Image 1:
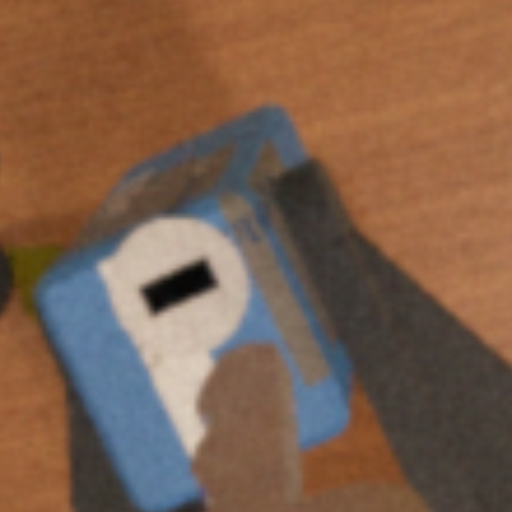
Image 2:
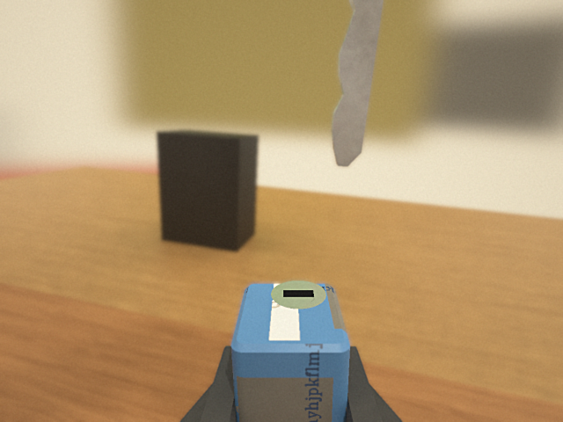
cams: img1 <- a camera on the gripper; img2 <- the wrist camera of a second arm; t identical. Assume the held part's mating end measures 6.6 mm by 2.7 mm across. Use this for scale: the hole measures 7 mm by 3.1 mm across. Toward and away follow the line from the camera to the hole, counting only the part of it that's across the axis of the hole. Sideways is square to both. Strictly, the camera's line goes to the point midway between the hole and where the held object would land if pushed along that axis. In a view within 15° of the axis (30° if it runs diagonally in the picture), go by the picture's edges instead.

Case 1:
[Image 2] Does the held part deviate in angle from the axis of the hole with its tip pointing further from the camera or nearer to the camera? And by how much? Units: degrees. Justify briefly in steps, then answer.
Tip at (341, 165)
20 mm back along its center line: (355, 55)
If it were straight, that would be at (345, 55)
The difference has a component of 0.9 px nearer to the camera
At about 1.06 px/mm, that's 0.9 / 1.06 = 0.8 mm
Its tail end leans asin(0.8 / 20) = 2° that way, so its tip points further from the camera
Answer: 2° further
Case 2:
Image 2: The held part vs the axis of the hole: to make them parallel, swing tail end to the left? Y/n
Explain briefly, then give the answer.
Tip at (341, 165)
20 mm back along its center line: (355, 55)
If it were straight, that would be at (345, 55)
The difference has a component of 9.3 px to the right
At about 5.63 px/mm, that's 9.3 / 5.63 = 1.7 mm
Its tail end leans asin(1.7 / 20) = 5° that way, so its tip points to the left
Answer: Yes
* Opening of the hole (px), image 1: (178, 286)
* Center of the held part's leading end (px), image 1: (241, 364)
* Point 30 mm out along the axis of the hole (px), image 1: (126, 394)
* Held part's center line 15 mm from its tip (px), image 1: (242, 439)
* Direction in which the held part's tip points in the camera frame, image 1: [0.03, -0.05, 1.00]
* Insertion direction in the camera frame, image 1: [0.12, -0.04, 0.99]
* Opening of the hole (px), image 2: (298, 293)
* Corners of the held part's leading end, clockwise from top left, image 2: (335, 163), (345, 164), (347, 167), (337, 166)
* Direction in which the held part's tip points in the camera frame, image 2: [-0.06, 0.94, 0.33]
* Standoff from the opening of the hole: 29.6 mm
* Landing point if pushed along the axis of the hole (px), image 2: (336, 297)
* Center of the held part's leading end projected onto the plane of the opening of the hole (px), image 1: (271, 263)
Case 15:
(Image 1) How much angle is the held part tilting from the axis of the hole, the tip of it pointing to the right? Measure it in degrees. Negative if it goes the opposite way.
-5
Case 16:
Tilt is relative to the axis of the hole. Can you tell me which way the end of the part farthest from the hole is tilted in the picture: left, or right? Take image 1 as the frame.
Right
